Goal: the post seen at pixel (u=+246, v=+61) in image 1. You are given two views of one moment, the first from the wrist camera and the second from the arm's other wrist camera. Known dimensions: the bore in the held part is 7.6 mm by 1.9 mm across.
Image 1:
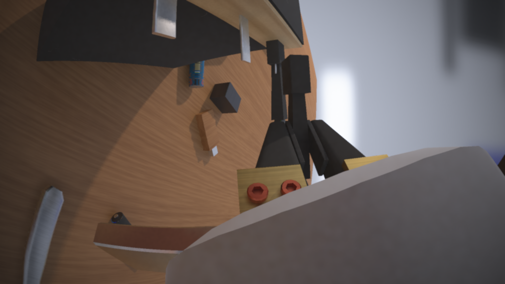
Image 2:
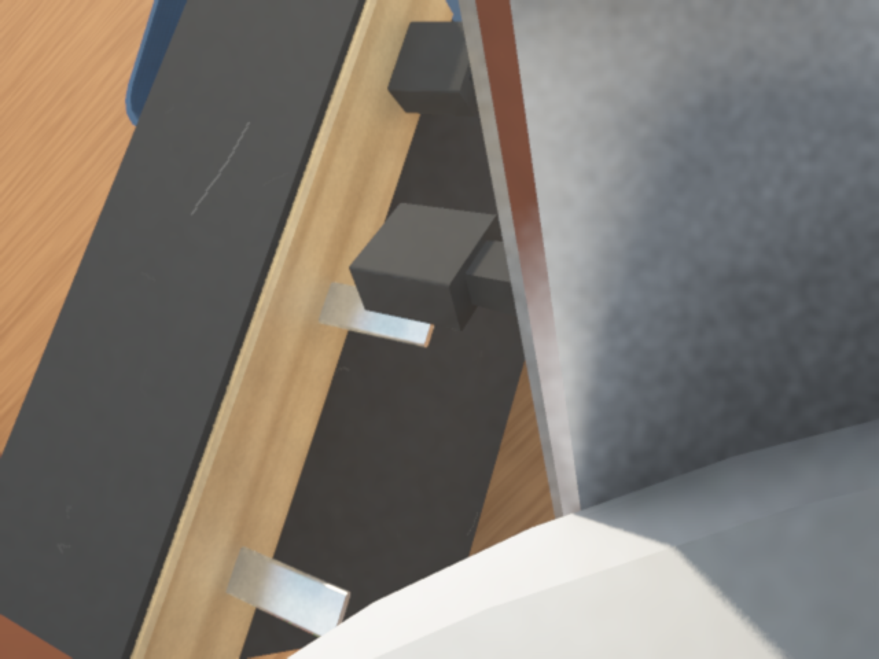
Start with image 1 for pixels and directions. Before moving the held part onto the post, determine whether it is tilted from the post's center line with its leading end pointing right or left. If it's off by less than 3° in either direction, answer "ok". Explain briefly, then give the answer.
Leading end at (294, 58)
20 mm back along its center line: (297, 110)
If it were straight, that would be at (297, 110)
The difference has a component of 0.1 px left
At about 2.6 px/mm, that's 0.1 / 2.6 = 0.0 mm
Its tail end leans asin(0.0 / 20) = 0° that way
Answer: ok
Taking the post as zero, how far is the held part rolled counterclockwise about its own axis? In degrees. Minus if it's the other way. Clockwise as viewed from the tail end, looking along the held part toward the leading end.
-29
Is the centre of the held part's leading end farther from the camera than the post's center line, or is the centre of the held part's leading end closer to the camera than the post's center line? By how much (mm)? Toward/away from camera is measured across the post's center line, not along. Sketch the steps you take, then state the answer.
Image 1: leading end at (294, 58), post at (246, 61)
Image 2: leading end at (382, 255), post at (432, 324)
Let g be the gap along the axis, d the offset away from image 1's camera, and s the offset to the right in image 1
s ≈ 18.6 mm
In image 1 it looks -0.8 mm out along the axis: 0.98 g + 0.21 d - 0.02 s = -0.8
In image 2 it looks -7.2 mm across the axis (down is positive): -0.87 d - 0.5 s = -7.2
Solving: g = 0.1 mm, d = -2.4 mm
Answer: closer, 2.4 mm
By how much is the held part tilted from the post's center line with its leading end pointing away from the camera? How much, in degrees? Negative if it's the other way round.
0
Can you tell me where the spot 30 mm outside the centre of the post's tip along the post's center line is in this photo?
(250, 136)
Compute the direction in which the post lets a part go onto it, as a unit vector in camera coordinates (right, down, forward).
[-0.06, -0.98, -0.18]
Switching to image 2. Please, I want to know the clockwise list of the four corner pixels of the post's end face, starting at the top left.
(437, 301), (440, 304), (427, 347), (423, 345)
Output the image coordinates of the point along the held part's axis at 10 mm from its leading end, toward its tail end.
(452, 267)
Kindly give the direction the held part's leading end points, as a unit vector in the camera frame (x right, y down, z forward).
[-0.87, -0.19, 0.46]
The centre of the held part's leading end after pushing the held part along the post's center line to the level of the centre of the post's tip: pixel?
(380, 255)
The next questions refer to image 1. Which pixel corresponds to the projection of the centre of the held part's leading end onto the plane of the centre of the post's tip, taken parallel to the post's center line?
(294, 58)
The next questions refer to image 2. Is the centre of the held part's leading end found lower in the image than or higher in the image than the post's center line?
higher
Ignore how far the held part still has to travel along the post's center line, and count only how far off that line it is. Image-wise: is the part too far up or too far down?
Too far up
